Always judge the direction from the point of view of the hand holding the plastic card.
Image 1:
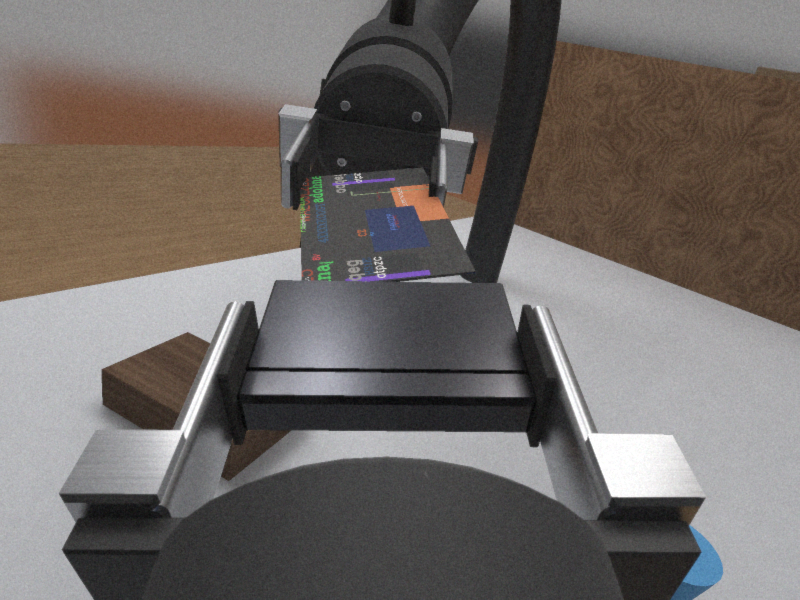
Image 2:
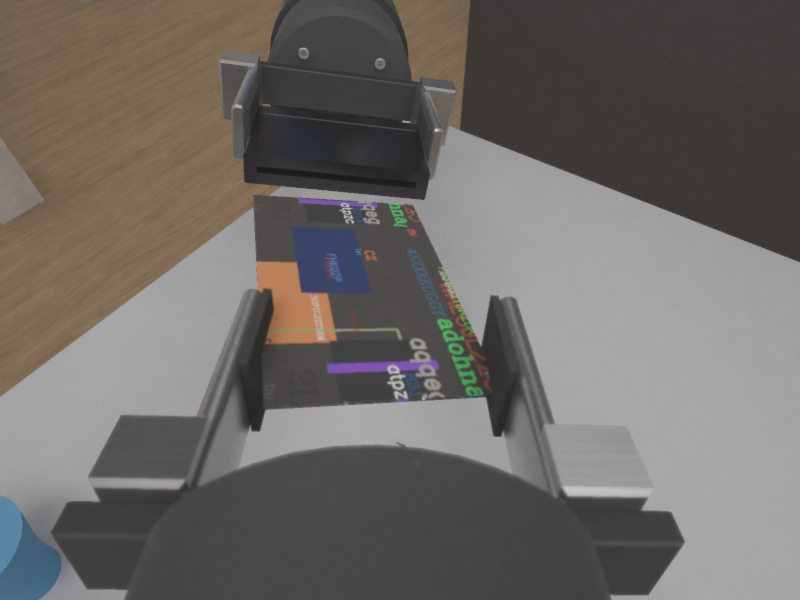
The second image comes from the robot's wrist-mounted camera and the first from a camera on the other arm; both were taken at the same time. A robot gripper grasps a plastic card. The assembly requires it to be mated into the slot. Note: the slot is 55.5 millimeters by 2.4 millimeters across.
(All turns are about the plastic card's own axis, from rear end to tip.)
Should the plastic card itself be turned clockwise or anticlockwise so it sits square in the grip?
Anticlockwise
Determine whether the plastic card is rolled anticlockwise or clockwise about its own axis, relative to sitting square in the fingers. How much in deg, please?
Clockwise, 9°
